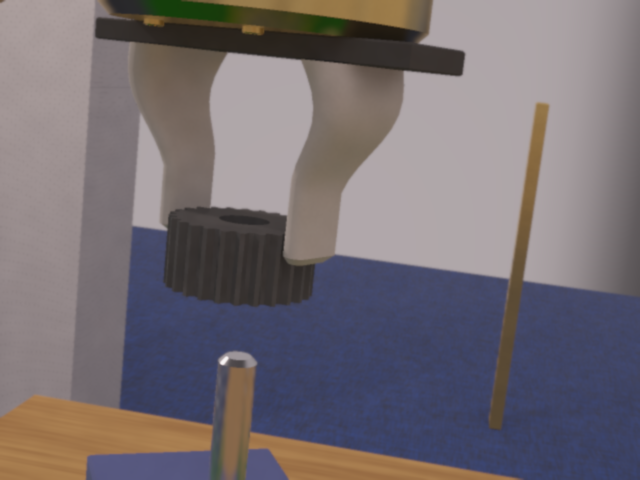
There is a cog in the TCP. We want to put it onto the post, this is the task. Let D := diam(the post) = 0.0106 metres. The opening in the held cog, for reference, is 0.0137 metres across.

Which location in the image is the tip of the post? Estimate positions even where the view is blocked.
(238, 355)
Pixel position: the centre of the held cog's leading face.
(238, 286)
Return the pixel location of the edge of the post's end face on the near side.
(238, 359)
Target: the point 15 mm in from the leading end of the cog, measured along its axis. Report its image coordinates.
(243, 232)
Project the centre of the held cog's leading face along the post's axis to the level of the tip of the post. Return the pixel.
(231, 353)
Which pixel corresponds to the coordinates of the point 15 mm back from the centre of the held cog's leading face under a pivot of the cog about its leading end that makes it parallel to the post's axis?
(243, 232)
